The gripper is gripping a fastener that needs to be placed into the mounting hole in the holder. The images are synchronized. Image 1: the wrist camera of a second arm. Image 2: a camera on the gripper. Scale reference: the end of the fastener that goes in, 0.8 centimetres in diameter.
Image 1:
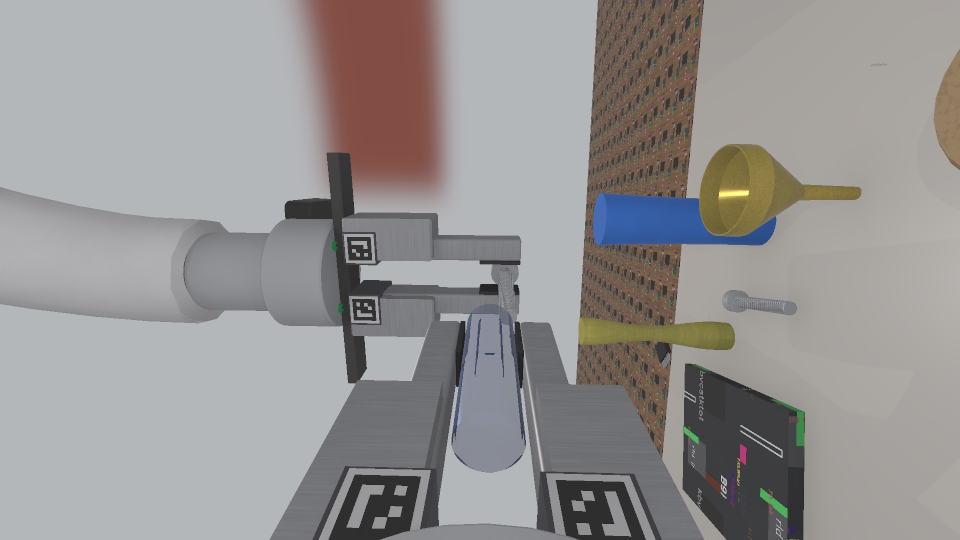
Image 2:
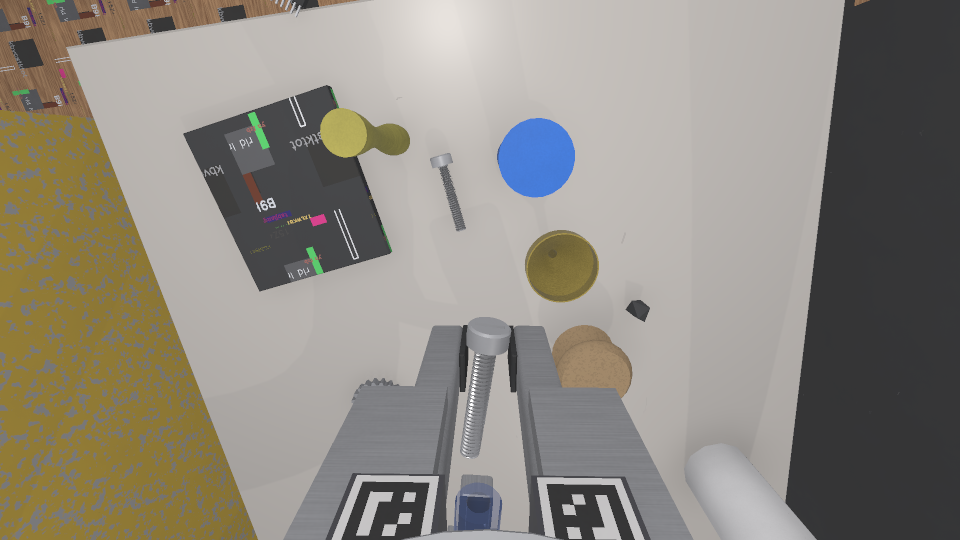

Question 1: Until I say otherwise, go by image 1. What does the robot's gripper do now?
Tilt the fastener's tail end 4 degrees away from the viewer, pivoting on its leading end. Shift the fastener 8 mm to the left and 5 mm toward the viewer. Then push it straight in.
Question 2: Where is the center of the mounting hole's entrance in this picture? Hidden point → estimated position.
x=489, y=324
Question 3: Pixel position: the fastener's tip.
x=508, y=317
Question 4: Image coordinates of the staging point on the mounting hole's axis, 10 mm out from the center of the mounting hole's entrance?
x=490, y=314
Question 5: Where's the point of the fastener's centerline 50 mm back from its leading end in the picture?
x=504, y=272
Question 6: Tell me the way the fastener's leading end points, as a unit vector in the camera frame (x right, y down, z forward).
[-0.03, 0.39, -0.92]
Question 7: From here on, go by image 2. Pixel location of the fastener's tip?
x=469, y=451
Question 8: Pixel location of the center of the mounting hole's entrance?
x=478, y=502
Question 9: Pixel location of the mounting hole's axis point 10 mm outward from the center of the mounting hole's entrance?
x=480, y=481
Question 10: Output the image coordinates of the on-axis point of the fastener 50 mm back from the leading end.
x=487, y=338
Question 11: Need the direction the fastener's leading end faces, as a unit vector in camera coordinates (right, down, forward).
[-0.14, 0.94, 0.31]
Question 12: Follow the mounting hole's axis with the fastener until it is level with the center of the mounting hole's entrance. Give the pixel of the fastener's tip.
x=467, y=484
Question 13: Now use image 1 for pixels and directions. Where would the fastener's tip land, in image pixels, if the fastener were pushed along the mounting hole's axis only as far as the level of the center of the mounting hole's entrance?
x=509, y=335
